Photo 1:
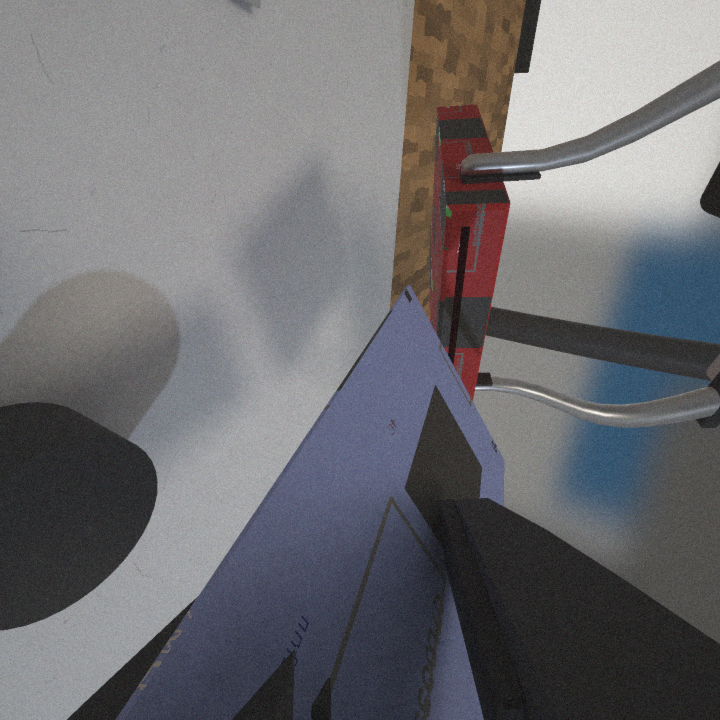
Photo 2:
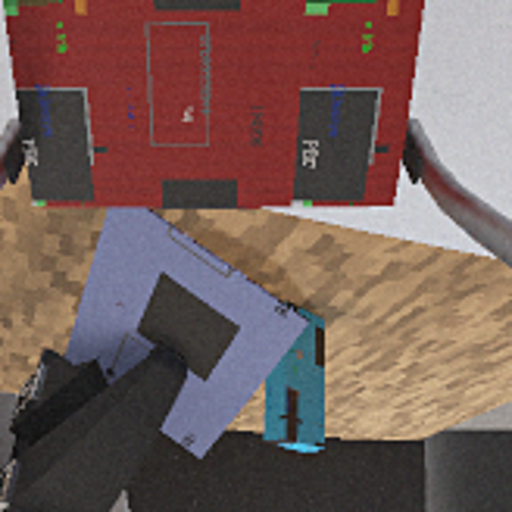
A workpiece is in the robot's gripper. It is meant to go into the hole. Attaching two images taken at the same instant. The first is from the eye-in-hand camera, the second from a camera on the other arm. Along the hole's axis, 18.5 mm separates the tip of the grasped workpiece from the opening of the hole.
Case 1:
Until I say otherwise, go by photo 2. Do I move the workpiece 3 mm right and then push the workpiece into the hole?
Not yet. That move goes the wrong way. Swing the workpiece's rear end 17° right and 12° towards the camera, pivoting on its tip. Twist it 31° clockwise, as seen from its rear end. Move the workpiece 3 mm left. Then guide it straight in.
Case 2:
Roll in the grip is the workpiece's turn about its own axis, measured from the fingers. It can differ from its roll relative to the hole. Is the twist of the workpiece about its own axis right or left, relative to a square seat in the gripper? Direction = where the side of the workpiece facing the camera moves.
Left
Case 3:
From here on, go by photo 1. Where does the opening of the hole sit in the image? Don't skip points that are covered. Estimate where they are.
(455, 319)
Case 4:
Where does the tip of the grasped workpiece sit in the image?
(459, 379)
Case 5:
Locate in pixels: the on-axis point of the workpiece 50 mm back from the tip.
(423, 554)
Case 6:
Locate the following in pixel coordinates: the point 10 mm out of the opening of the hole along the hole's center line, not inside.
(457, 345)
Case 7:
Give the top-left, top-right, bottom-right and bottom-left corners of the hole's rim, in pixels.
(461, 228), (470, 227), (451, 384), (445, 384)
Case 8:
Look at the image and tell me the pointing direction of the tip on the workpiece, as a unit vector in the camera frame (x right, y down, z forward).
[0.31, -0.47, 0.83]
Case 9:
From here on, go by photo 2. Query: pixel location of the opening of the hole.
(193, 185)
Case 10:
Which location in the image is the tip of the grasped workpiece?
(210, 252)
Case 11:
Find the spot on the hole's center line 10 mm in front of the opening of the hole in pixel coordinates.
(194, 222)
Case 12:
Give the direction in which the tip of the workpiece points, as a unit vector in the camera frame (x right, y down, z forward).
[0.29, -0.72, -0.63]
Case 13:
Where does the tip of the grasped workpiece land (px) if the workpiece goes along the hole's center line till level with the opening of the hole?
(210, 185)
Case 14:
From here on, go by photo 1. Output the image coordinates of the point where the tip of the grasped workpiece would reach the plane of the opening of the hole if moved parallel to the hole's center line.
(454, 329)
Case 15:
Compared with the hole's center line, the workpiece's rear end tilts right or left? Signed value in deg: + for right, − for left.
-8
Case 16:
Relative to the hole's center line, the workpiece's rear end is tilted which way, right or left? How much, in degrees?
Left, 8°
